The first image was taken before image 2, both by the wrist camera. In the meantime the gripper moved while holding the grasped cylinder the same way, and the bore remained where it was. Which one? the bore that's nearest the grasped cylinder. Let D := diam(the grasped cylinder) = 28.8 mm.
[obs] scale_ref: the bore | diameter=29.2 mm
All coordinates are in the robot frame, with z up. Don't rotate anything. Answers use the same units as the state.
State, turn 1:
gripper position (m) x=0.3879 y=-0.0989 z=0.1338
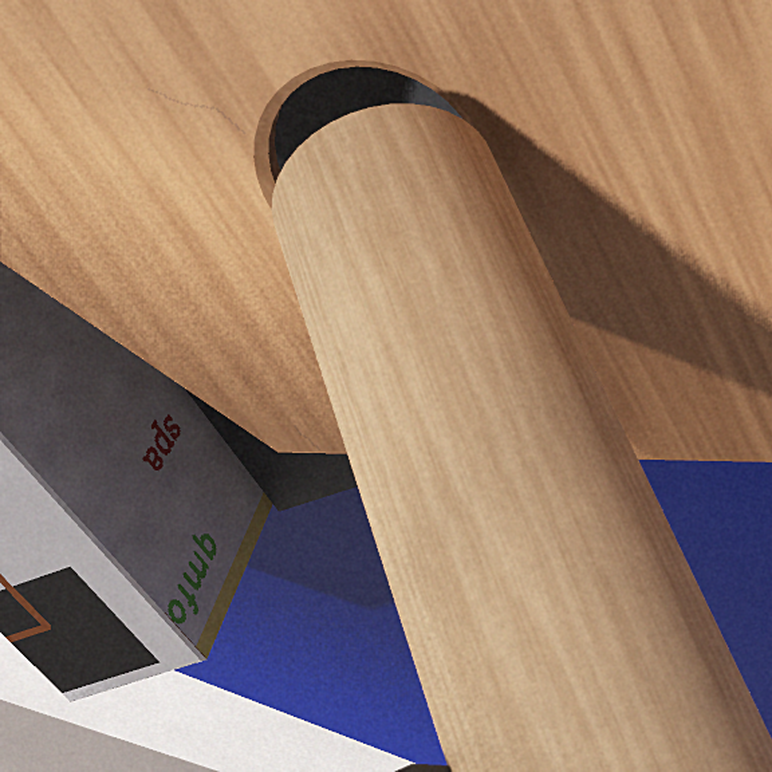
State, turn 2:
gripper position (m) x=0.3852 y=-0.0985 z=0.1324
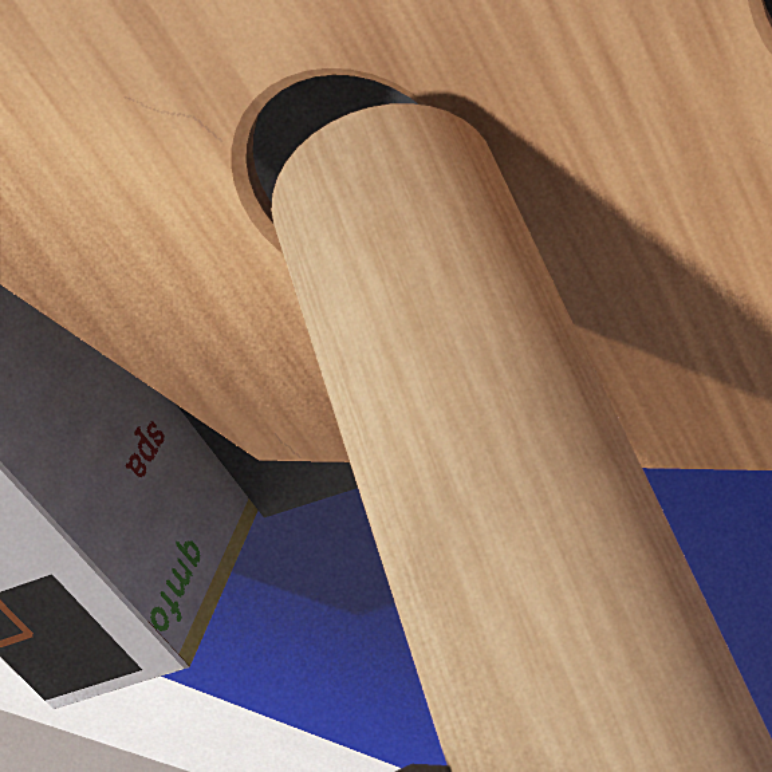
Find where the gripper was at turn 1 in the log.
x=0.3879 y=-0.0989 z=0.1338

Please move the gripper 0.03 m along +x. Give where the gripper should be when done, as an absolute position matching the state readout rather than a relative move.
x=0.4152 y=-0.0985 z=0.1324
